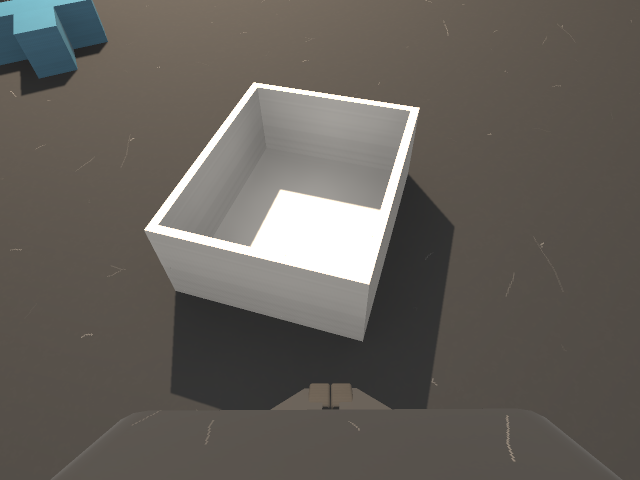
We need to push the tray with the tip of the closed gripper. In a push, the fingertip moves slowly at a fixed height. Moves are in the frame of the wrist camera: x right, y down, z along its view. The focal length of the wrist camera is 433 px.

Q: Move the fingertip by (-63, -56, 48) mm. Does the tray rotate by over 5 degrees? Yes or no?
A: Yes
